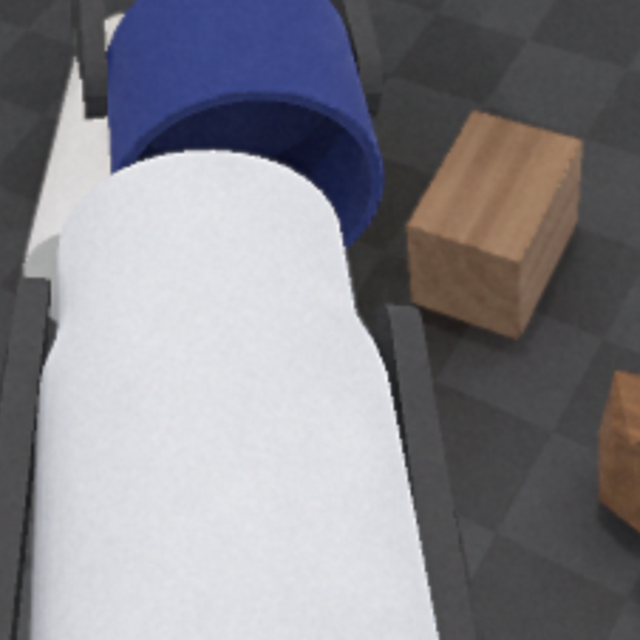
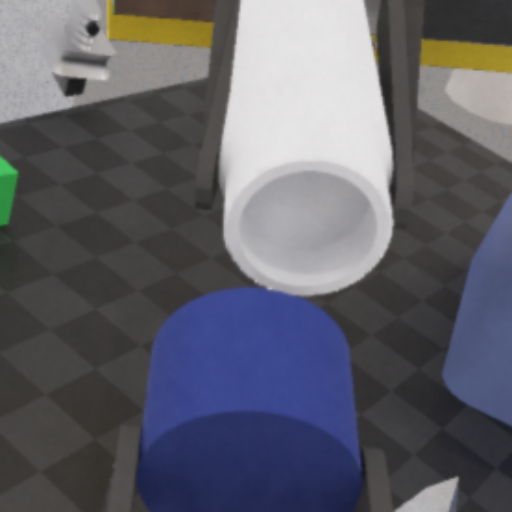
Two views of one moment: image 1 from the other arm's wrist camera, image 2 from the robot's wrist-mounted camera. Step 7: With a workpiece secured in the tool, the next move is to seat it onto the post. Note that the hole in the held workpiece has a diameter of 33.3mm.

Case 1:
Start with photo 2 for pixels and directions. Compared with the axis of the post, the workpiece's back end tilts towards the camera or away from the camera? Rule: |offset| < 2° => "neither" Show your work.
If it were straight, the workpiece would be seen about 42° from end-on
It's seen about 45° from end-on
Its back end leans 45 - 42 = 3° away from the camera, so its leading end points towards the camera
Answer: away
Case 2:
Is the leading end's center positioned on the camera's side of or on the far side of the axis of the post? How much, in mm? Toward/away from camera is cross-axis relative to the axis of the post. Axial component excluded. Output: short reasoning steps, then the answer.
Photo 2: leading end at (249, 362), post at (306, 231)
Photo 1: leading end at (247, 195), post at (199, 247)
Let g be the gap along the axis, d the offset away from photo 2's camera, and s the offset to the right in photo 2
s ≈ -10.8 mm
In photo 2 it looks 23.4 mm out along the axis: 0.56 g + 0.83 d + 0.04 s = 23.4
In photo 1 it looks 6.5 mm out along the axis: 0.74 g - 0.65 d + 0.17 s = 6.5
Solving: g = 22.9 mm, d = 13.3 mm
Answer: far side, 13.3 mm
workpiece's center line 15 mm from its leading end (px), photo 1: (236, 123)
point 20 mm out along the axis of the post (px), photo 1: (189, 129)
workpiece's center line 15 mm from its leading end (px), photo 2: (248, 423)
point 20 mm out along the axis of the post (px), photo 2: (309, 295)
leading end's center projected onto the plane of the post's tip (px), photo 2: (252, 287)
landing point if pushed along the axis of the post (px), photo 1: (263, 328)
